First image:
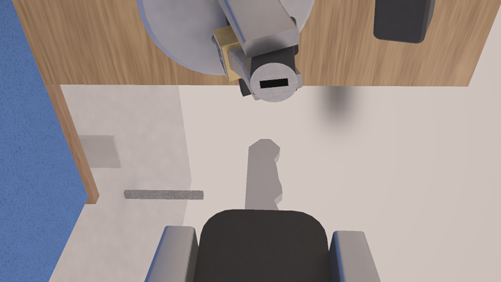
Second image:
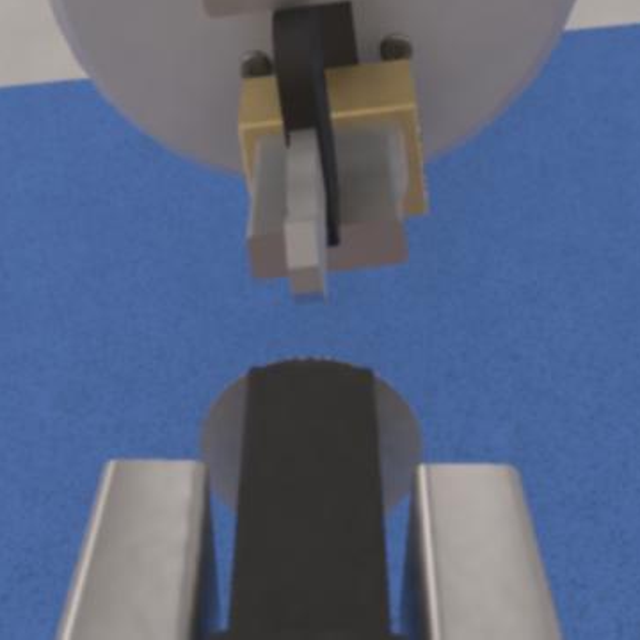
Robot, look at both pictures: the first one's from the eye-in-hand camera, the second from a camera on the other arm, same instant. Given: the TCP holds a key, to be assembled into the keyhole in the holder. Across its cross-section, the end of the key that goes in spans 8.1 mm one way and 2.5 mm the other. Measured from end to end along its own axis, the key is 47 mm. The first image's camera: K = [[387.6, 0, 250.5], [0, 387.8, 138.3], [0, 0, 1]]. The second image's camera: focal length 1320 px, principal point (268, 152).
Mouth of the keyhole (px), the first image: (273, 83)
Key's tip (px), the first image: (265, 142)
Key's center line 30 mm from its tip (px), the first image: (263, 248)
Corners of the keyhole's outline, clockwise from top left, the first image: (259, 80), (287, 77), (288, 85), (260, 88)
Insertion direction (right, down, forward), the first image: [0.04, -0.68, 0.73]
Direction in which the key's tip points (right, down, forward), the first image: [0.04, -0.68, 0.73]
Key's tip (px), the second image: (305, 279)
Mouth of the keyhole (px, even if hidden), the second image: (310, 451)
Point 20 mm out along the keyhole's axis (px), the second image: (311, 285)
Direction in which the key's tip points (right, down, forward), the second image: [-0.03, 0.43, -0.90]
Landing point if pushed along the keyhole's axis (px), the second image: (302, 479)
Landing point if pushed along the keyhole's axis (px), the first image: (266, 85)
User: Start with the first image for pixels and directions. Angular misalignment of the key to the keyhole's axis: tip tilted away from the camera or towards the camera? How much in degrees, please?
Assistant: 0 degrees
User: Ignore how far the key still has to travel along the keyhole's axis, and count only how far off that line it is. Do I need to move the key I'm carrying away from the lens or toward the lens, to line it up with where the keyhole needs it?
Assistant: I need to move it toward the lens.
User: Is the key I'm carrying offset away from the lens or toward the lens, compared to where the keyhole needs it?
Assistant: It's offset away from the lens.
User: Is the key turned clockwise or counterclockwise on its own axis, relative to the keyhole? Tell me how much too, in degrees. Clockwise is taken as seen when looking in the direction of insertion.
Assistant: Clockwise, 8 degrees
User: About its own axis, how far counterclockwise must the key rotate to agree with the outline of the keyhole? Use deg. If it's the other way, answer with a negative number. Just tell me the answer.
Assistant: 8
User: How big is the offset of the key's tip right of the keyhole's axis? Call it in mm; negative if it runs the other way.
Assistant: -2.2
